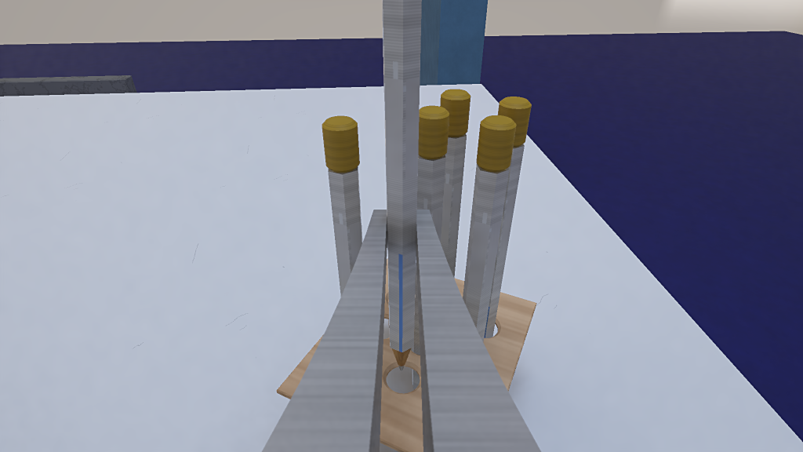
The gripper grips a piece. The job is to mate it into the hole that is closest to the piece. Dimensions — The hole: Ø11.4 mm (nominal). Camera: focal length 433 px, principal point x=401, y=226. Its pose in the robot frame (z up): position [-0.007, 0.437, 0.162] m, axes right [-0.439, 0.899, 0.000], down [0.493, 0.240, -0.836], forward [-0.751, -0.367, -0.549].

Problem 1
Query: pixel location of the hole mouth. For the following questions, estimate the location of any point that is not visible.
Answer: x=403, y=376
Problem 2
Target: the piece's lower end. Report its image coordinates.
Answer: x=401, y=369
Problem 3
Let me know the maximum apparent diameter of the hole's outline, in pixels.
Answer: 34 px
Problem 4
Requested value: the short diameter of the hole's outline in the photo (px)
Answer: 28 px
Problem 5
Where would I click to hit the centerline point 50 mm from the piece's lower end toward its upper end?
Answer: x=401, y=248
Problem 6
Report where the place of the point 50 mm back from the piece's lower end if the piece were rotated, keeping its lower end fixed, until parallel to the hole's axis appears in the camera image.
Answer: x=401, y=249
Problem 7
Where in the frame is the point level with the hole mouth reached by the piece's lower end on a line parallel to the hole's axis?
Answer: x=401, y=374
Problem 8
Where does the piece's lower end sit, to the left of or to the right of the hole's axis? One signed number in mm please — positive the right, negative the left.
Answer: -0.5
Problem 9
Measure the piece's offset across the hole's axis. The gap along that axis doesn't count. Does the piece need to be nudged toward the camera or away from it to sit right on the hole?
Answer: Toward it
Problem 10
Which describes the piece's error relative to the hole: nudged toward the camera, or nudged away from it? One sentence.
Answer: It's nudged away from the camera.
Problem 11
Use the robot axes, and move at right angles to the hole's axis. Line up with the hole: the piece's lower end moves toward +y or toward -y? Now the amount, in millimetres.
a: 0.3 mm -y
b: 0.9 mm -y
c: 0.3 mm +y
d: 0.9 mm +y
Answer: d
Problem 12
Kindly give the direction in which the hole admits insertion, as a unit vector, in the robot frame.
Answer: [0.00, 0.00, -1.00]
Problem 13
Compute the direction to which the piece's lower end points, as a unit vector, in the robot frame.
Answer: [0.00, 0.00, -1.00]
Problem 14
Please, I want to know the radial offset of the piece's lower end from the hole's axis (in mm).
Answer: 1.1 mm
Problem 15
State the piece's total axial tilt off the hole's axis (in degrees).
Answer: 0 degrees
